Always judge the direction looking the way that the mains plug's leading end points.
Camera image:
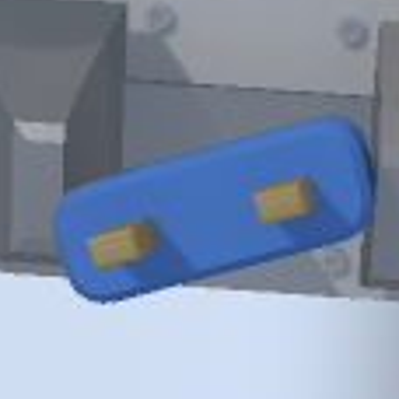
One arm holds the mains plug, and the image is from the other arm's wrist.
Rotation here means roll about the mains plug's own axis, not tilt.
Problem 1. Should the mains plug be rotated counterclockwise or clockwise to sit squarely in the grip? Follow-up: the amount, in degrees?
counterclockwise, 19°
